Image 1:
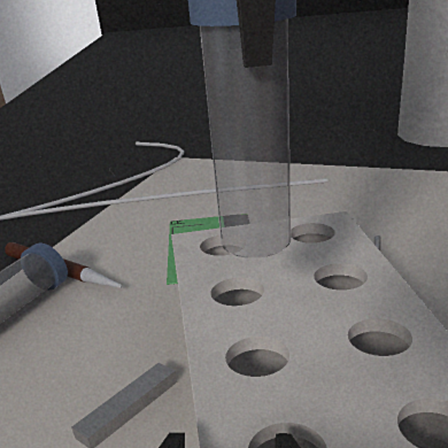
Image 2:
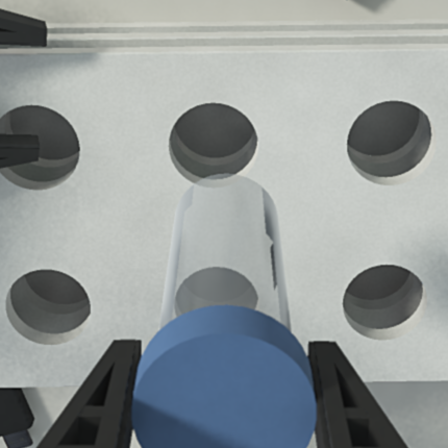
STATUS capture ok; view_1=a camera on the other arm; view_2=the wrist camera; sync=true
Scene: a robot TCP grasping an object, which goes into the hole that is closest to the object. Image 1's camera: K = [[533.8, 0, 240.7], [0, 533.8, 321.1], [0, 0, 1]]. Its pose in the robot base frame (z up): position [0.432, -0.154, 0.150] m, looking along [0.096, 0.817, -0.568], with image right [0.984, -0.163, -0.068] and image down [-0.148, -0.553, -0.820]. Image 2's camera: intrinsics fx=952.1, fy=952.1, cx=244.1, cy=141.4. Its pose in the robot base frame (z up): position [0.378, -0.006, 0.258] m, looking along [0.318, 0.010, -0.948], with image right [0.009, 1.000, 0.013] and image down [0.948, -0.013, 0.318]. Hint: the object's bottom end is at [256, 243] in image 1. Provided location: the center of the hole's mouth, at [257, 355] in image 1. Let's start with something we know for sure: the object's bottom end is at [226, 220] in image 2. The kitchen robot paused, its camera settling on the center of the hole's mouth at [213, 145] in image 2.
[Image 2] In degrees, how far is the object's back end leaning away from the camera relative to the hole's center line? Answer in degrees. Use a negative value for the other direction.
0
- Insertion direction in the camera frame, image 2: [-0.01, -0.32, 0.95]
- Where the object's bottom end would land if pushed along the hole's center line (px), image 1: [262, 348]
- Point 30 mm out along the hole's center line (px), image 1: [252, 280]
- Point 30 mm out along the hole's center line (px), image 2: [211, 190]
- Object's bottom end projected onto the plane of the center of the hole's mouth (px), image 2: [227, 154]
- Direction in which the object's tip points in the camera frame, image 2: [-0.01, -0.32, 0.95]
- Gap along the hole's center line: 40.8 mm
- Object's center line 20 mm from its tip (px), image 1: [252, 179]
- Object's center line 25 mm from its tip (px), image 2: [225, 275]
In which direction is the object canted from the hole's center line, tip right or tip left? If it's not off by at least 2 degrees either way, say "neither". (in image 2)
neither
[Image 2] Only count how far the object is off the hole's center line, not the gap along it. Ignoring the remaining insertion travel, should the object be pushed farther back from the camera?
No.
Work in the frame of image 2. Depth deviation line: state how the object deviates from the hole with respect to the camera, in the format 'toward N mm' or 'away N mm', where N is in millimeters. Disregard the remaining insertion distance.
away 2.2 mm
